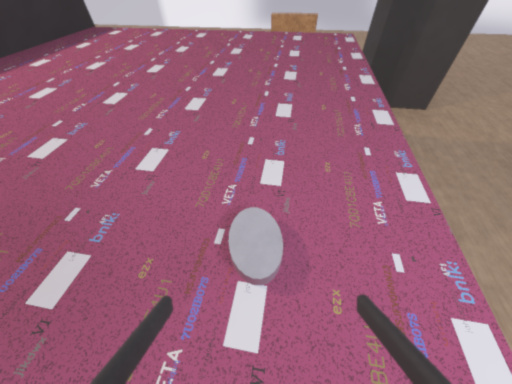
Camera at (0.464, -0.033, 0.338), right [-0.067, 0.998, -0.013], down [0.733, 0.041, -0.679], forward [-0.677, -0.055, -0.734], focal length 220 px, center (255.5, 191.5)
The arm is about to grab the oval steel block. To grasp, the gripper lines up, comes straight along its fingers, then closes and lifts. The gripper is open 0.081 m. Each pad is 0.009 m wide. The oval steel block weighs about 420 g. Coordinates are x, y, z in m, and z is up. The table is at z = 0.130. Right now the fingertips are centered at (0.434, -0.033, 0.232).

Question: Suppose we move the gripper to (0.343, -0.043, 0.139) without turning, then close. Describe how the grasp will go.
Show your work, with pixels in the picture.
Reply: Open fingertips: (217, 236) and (295, 235)
Their height above the table: 0.009 m
Way in: clear.
The fingers overlap it by 0.015 m from their tips.
Width at the pads: 0.052 m
Once gripped, the pads press on it head-on.
Weight: about 420 g
Center of mass: (255, 242)
The pads can hold that.
Answer: It's held firmly, and lifts cleanly.

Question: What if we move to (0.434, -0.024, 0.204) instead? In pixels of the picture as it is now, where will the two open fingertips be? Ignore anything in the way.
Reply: (203, 320) and (353, 319)

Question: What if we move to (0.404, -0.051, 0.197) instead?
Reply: (176, 269) and (299, 268)
